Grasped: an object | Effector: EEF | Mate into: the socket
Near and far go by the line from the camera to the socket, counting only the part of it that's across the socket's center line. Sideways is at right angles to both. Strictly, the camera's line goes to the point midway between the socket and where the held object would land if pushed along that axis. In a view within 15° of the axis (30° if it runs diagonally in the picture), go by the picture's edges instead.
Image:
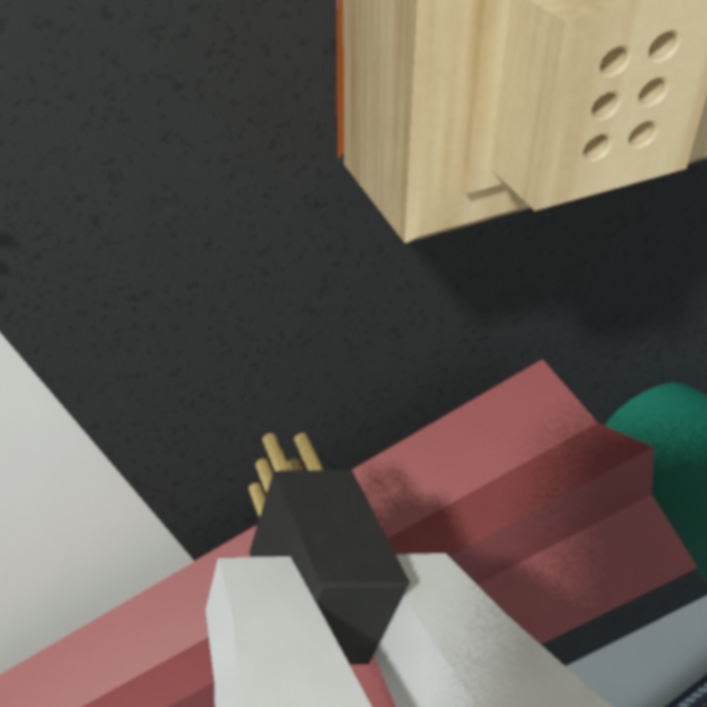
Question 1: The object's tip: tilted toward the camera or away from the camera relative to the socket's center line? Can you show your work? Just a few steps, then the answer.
If it were straight, the object would be seen about 45° from end-on
It's seen about 42° from end-on
Its rear end leans 45 - 42 = 3° toward the camera, so its tip points away from the camera
Final answer: away
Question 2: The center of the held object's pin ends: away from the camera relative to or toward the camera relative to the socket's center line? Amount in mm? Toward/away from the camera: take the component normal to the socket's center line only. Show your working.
Tip at [277, 463], socket at [629, 99]
Gap along the axis ≈ 0.3 mm
Pushed straight in, it lands at [276, 461]
Its miss has a component of 100.2 px away from the camera
Scale that way ≈ 7.8 px/mm
Offset = 100.2 / 7.8 = 12.8 mm
Final answer: 12.8 mm away
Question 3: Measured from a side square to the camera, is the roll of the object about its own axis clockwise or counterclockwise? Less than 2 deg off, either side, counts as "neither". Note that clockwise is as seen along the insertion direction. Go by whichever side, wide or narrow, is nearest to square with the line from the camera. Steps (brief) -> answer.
Across its tip, its midline runs from [257, 463] to [297, 463]
Square to the camera, that would run from [258, 471] to [297, 455]
So it's rolled about 30° clockwise
Final answer: clockwise
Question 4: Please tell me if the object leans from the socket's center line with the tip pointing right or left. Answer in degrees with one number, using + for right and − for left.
-1
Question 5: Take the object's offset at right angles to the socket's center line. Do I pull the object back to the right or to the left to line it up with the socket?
right
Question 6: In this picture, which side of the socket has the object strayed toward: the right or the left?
It has strayed toward the left.
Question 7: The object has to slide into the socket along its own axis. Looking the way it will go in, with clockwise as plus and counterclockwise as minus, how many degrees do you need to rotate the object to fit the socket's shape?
-17°
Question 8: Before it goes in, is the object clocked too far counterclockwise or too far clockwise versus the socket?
clockwise
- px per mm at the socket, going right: 16.2
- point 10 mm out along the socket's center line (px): [703, 148]
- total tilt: 2 deg
